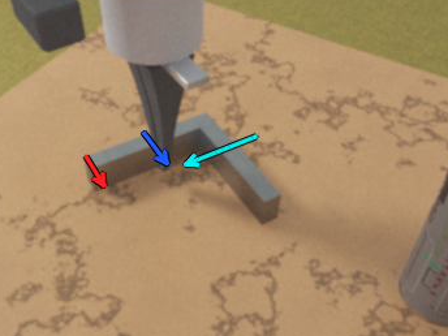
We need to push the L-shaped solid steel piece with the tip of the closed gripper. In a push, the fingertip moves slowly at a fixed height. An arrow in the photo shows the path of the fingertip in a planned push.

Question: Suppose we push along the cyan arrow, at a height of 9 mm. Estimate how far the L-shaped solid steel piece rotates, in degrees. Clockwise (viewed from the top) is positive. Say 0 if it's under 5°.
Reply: 0
